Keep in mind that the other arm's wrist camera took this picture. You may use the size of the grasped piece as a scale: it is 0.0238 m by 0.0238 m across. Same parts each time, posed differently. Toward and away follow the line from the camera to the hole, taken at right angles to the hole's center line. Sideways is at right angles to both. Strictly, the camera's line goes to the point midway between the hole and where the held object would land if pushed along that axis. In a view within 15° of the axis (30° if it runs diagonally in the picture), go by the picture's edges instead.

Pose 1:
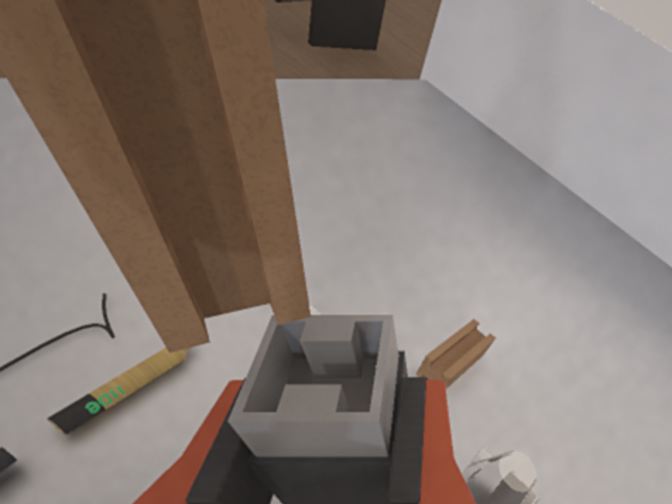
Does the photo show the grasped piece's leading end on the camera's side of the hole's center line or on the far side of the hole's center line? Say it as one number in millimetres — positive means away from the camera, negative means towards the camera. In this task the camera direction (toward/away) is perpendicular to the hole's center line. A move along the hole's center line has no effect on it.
14.7

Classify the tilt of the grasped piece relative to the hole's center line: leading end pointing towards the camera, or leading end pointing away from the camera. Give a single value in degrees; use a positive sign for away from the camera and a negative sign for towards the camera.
5.2

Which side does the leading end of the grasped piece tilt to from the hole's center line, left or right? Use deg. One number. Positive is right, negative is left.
-7.0
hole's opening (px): x=319, y=362
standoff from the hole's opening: 11.8 mm

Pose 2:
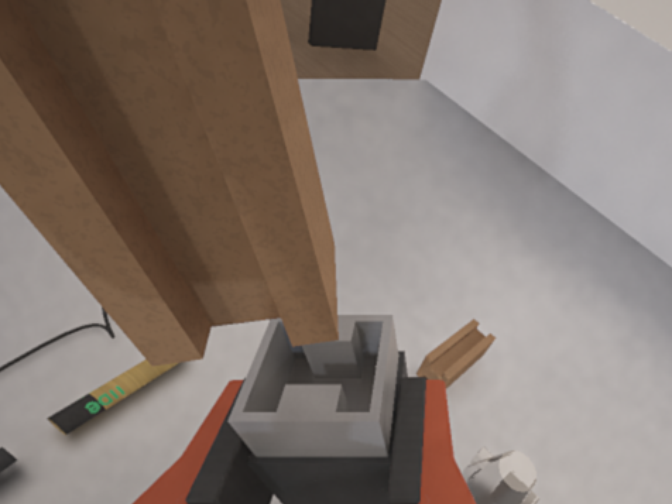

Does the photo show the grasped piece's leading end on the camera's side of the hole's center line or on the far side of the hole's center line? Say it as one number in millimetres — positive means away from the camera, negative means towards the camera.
-3.9

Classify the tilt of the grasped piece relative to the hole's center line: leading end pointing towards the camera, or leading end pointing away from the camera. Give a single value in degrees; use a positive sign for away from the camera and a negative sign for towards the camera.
-0.5

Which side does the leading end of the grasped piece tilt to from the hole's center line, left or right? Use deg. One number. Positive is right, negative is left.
-1.3
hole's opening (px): x=319, y=362
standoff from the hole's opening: 22.7 mm

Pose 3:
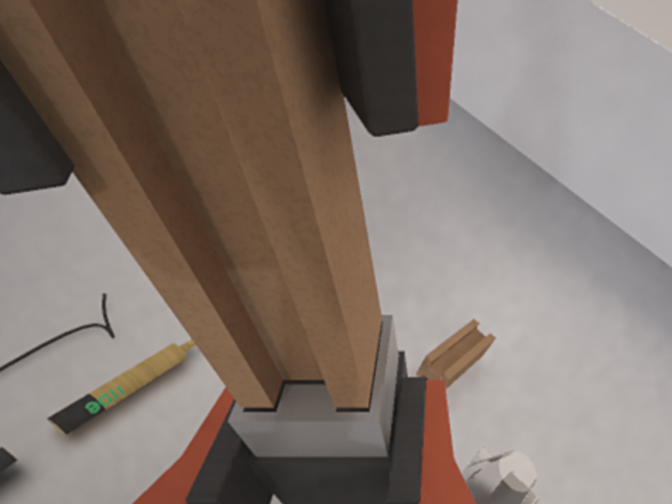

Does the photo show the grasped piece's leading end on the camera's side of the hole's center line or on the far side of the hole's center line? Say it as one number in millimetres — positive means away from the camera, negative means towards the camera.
0.1

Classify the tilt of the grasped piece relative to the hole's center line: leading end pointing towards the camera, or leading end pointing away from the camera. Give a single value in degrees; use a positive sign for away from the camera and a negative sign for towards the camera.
-0.1

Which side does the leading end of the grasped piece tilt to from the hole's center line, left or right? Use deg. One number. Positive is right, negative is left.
0.0
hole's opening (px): x=319, y=362
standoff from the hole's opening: 0.2 mm

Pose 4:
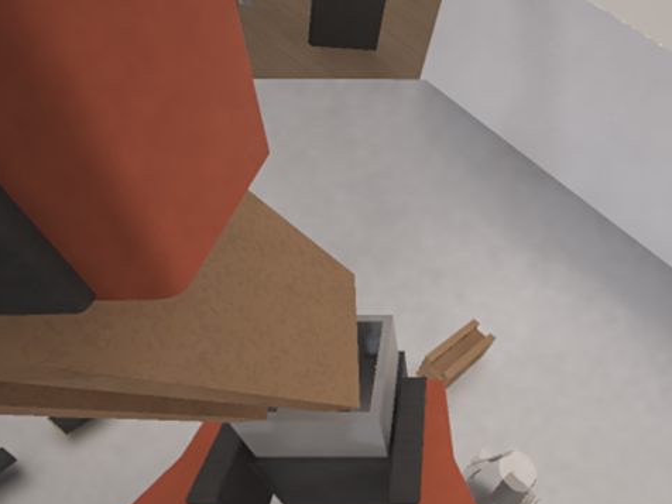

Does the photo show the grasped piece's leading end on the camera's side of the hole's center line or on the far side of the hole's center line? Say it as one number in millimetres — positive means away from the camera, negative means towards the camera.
-4.5

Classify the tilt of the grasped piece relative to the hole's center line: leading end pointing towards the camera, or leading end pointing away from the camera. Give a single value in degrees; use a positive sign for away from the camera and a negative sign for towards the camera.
18.4

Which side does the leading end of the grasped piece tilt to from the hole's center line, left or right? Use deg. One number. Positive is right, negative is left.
26.2
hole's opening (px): x=319, y=362
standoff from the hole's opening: 10.0 mm

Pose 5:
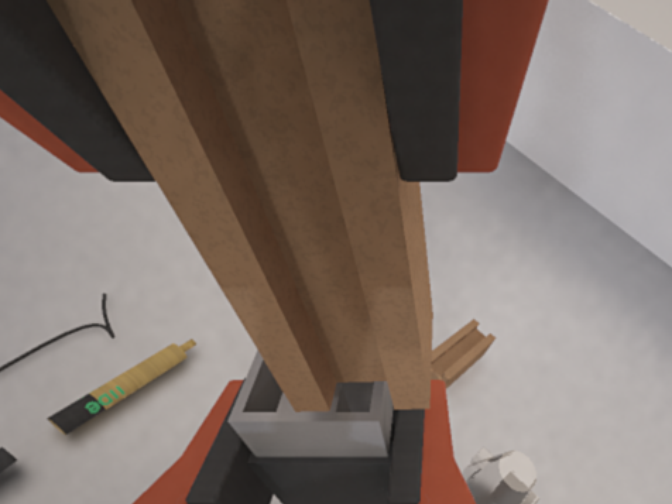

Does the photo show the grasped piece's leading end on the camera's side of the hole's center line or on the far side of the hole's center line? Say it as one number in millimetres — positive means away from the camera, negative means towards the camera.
-7.0

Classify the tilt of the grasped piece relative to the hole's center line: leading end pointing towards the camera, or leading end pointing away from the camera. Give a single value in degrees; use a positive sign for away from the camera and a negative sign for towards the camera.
-1.8

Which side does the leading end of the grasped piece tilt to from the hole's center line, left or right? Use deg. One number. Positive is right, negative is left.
2.2
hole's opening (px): x=319, y=362
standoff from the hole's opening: 3.5 mm

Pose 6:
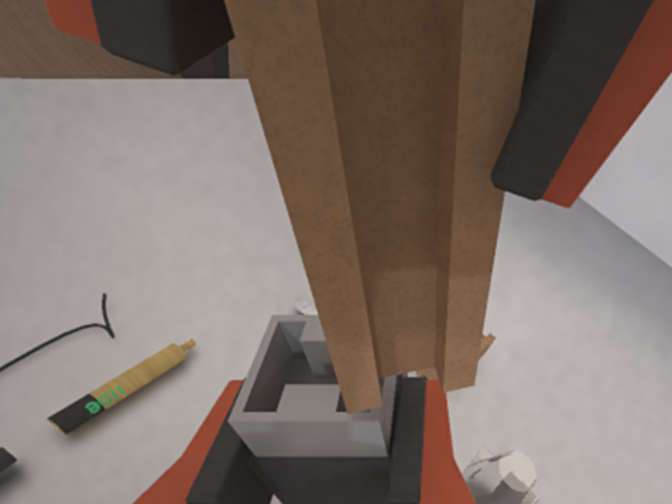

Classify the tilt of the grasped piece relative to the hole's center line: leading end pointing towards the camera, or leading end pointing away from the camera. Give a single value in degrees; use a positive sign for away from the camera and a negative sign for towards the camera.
1.7

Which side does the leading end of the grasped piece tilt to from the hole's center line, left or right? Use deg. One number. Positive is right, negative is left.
-1.7
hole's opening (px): x=319, y=362
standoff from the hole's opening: 2.4 mm

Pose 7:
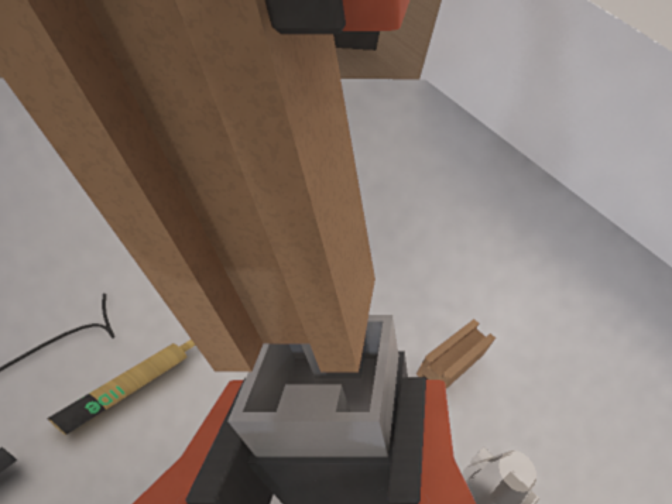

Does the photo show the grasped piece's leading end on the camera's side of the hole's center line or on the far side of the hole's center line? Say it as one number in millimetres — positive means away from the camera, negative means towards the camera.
0.0

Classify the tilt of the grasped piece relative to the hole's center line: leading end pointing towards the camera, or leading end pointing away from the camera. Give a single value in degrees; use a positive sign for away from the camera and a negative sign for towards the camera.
0.0

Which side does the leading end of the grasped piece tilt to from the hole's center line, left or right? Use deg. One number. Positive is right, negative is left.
0.0
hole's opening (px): x=319, y=362
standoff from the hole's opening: 11.2 mm

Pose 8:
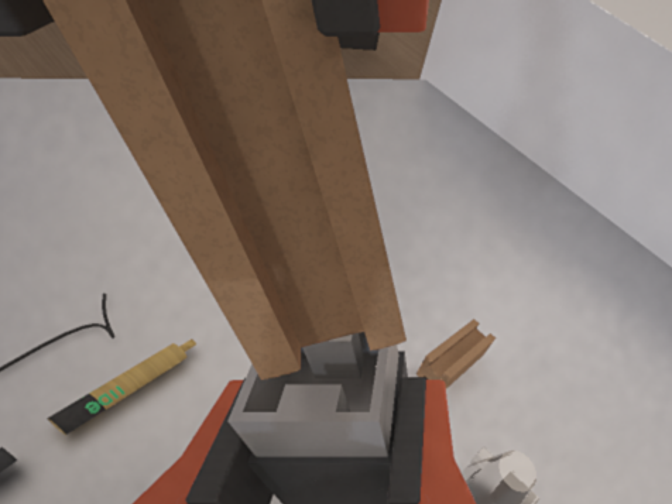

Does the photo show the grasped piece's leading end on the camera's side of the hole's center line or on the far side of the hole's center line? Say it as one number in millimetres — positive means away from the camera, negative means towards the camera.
-2.4

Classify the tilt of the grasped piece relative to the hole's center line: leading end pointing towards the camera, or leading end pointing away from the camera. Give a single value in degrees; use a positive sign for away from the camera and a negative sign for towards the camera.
-10.8

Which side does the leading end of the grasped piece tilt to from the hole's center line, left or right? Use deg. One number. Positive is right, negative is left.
2.1
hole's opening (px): x=319, y=362
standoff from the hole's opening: 11.3 mm
